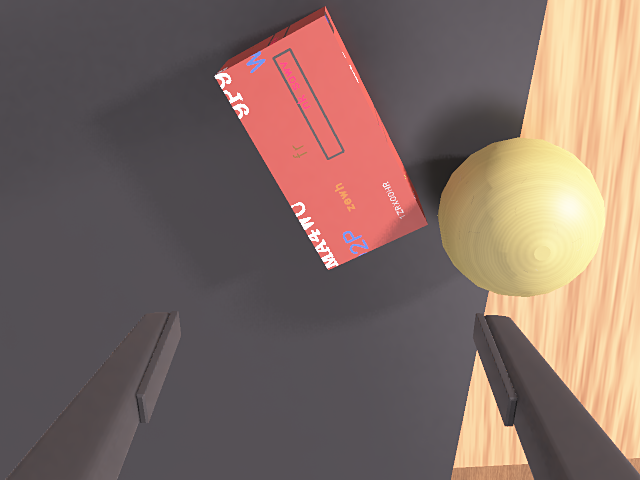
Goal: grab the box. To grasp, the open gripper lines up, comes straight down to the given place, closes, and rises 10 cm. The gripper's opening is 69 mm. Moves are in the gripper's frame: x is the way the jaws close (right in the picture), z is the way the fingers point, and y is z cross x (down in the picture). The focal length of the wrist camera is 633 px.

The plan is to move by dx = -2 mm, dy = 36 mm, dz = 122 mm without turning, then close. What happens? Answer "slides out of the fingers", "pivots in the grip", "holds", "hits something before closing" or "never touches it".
slides out of the fingers

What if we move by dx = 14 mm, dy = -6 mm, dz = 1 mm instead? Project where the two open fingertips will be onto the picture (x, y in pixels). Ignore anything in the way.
(239, 299) and (537, 301)

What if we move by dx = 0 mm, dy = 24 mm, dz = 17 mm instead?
(201, 361) and (451, 363)

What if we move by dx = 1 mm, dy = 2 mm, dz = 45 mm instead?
(216, 247) and (446, 248)

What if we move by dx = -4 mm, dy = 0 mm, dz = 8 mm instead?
(170, 305) and (450, 308)
